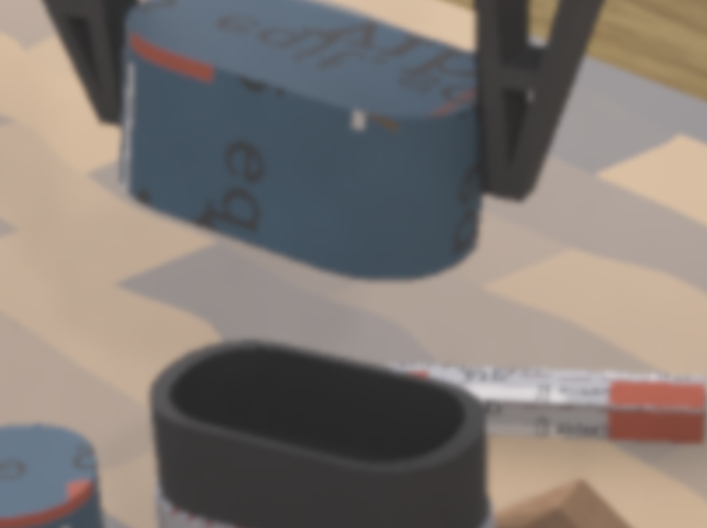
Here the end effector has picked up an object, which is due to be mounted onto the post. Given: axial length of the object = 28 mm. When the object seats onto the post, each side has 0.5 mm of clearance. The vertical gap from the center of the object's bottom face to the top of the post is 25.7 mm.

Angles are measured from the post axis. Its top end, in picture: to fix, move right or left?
left

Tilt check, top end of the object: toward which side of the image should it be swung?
Left

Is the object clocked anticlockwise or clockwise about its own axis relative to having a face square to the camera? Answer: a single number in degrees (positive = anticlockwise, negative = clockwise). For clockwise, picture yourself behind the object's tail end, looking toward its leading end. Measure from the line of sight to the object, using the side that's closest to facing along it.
-30.0

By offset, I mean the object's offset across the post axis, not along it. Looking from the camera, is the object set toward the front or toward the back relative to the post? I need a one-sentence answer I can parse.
It is set toward the back.

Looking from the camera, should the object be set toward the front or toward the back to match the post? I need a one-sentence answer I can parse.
It should be set toward the front.

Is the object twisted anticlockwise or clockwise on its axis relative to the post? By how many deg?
2.0 deg clockwise

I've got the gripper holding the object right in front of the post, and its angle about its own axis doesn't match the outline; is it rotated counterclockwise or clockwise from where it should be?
It's rotated 2.0° clockwise from where it should be.
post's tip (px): (315, 402)
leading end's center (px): (296, 206)
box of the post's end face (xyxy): [149, 340, 484, 471]
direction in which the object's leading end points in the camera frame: [-0.09, 0.90, 0.43]
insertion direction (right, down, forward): [0.05, 0.90, 0.44]
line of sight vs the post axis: 59.6 deg
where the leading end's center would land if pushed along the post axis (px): (305, 344)
